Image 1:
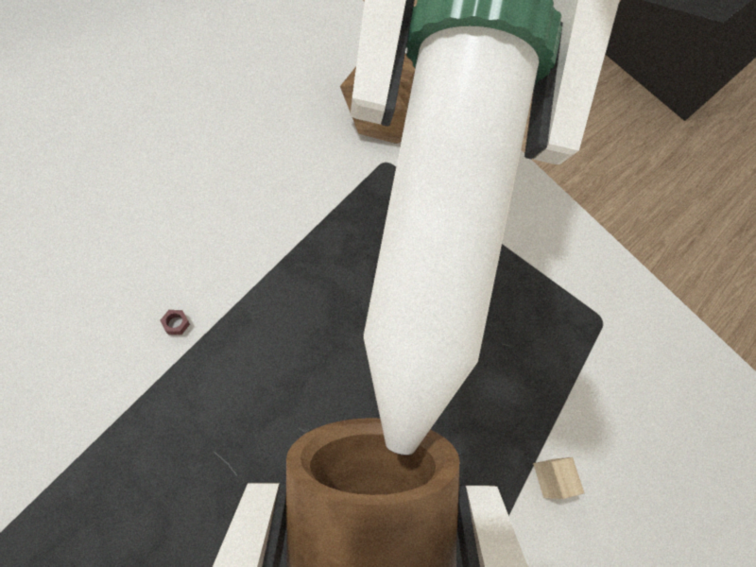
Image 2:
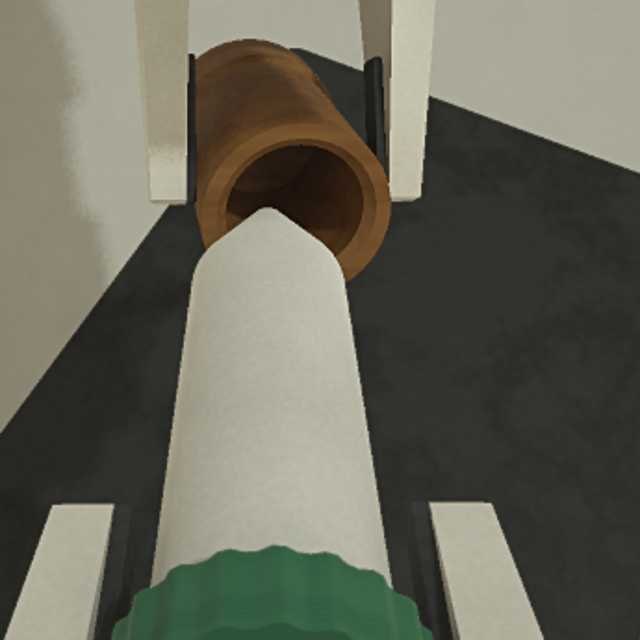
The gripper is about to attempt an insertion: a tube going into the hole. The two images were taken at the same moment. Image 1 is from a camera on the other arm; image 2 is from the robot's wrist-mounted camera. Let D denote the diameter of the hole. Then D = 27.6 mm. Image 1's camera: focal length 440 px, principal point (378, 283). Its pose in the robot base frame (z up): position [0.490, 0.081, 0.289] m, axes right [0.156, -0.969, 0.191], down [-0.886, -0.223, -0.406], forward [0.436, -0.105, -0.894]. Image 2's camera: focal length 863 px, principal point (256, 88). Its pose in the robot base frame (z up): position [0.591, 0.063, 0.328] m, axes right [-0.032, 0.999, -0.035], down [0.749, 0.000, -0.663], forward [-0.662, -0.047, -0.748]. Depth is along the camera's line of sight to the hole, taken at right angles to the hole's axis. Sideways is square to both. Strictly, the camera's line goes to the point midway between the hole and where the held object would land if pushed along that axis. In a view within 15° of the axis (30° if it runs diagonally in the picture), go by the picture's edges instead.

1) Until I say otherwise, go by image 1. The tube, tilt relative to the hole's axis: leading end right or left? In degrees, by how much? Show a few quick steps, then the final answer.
Leading end at (400, 447)
50 mm back along its center line: (443, 227)
If it were straight, that would be at (404, 222)
The difference has a component of 40.5 px right
At about 4.65 px/mm, that's 40.5 / 4.65 = 8.7 mm
Its rear end leans asin(8.7 / 50) = 10° that way, so its leading end points left
Answer: 10 degrees left

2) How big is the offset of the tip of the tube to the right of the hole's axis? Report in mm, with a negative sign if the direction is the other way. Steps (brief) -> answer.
Leading end at (400, 447), hole at (373, 453)
Gap along the axis ≈ 0.8 mm
Pushed straight in, it lands at (399, 451)
Its miss has a component of 26.8 px right
Scale that way ≈ 4.49 px/mm
Offset = 26.8 / 4.49 = 6.0 mm
Answer: 6.0

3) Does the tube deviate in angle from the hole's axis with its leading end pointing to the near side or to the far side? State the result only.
Near side
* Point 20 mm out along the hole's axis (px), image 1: (374, 365)
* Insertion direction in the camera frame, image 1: [-0.01, 0.99, 0.11]
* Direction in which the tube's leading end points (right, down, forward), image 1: [-0.19, 0.98, 0.03]
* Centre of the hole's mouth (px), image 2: (297, 215)
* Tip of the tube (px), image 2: (267, 222)
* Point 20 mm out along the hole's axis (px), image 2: (323, 265)
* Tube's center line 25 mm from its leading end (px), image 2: (268, 298)
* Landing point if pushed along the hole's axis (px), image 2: (266, 220)

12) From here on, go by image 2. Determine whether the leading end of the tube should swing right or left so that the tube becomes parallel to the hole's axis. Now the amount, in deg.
11 degrees left
